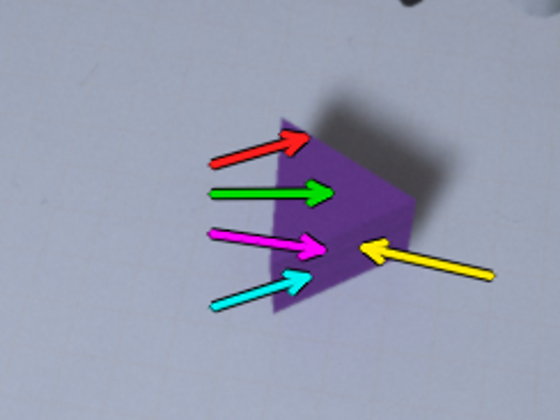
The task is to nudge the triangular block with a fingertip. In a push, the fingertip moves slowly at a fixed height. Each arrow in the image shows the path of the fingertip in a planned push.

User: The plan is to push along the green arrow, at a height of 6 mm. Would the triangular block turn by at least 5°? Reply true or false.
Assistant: true
